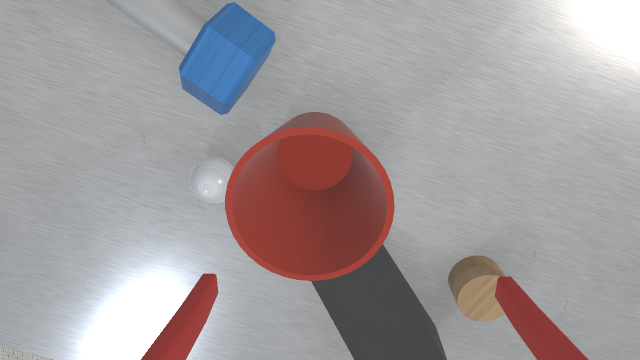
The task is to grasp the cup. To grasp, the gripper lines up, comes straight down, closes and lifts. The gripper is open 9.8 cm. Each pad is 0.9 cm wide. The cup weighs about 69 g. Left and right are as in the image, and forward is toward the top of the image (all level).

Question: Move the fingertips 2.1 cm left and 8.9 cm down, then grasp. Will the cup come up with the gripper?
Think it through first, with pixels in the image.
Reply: Open fingertips: (219, 186) and (396, 188)
Their height above the table: 6.0 cm
Way in: clear.
The fingers overlap it by 2.9 cm from their tips.
Width at the pads: 7.9 cm
Once gripped, the pads press on it about 5° from head-on.
Weight: about 69 g
Center of mass: (312, 175), 0.1 cm horizontally from the middle of where it's gripped
The pads can hold that.
Answer: Yes.
